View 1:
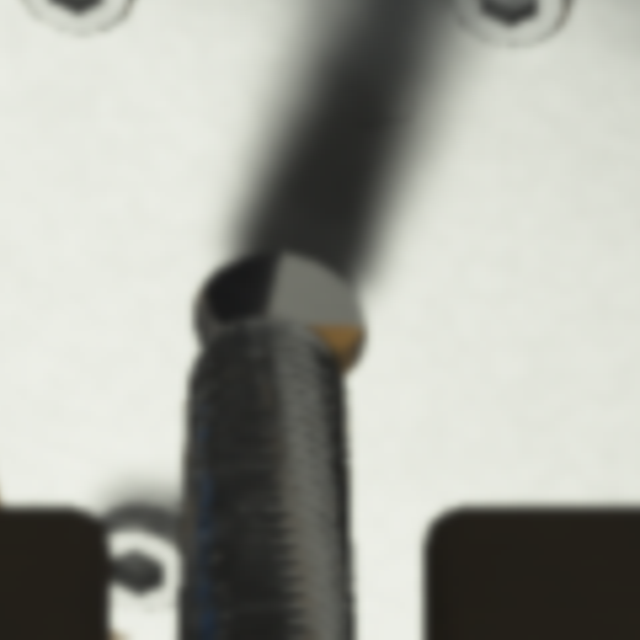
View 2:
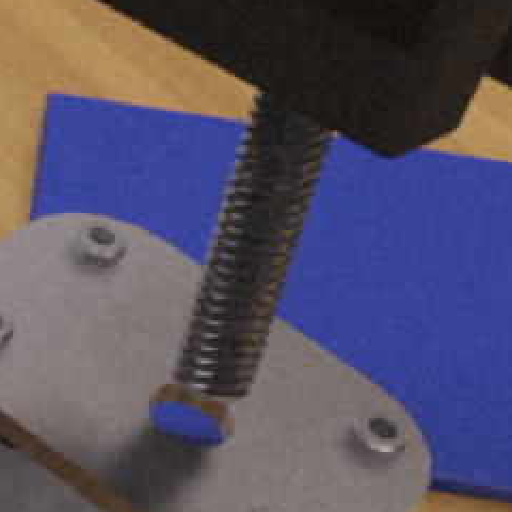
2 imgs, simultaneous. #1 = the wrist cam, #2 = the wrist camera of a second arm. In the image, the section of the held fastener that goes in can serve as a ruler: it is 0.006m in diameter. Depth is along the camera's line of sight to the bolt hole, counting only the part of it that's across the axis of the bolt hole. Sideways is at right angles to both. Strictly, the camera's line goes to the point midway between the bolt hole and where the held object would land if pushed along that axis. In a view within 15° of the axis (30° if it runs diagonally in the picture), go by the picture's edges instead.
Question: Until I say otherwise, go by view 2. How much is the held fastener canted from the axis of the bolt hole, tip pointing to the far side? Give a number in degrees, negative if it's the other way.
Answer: -13
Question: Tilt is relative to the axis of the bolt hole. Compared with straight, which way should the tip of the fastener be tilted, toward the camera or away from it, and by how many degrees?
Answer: Away from the camera, 13°
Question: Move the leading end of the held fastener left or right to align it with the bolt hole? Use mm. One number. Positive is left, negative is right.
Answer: +0.1
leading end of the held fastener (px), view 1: (266, 388)
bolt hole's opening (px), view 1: (279, 325)
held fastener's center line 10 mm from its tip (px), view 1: (266, 522)
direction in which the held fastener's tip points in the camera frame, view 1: [0.00, -0.23, 0.97]
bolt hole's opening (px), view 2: (191, 414)
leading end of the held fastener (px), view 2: (209, 383)
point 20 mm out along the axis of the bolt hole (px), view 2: (297, 215)
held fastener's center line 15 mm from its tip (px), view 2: (267, 199)
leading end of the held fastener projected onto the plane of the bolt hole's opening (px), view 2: (192, 415)
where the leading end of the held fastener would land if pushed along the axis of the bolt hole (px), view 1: (280, 328)
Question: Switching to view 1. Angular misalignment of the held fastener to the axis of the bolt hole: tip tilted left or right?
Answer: left
